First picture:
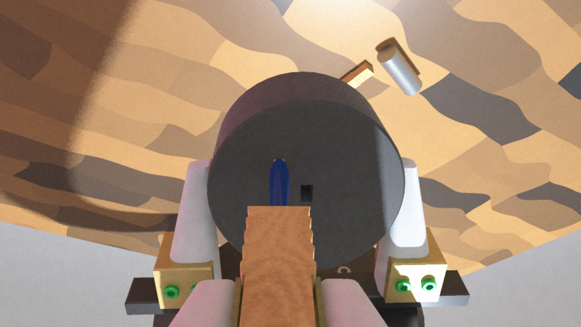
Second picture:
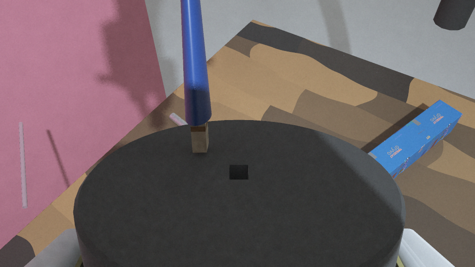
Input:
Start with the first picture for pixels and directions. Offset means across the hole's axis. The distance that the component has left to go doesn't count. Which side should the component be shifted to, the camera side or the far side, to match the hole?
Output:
The far side, 8 mm.
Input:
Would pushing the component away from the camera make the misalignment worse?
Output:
No
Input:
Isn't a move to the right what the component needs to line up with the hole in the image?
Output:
Yes
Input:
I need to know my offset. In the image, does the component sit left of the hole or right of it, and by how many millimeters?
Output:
Left of it, 6 mm
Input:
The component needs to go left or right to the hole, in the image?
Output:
Right
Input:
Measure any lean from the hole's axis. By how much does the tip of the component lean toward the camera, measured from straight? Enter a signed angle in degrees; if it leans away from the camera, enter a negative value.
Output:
-1.7°
